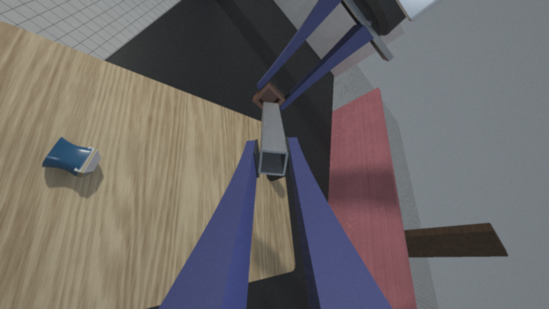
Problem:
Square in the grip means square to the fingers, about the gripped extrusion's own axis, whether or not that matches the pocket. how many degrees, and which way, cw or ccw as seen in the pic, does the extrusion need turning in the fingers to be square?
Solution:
11° ccw
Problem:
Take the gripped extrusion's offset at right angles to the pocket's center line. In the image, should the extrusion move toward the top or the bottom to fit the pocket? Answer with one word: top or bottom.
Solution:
top
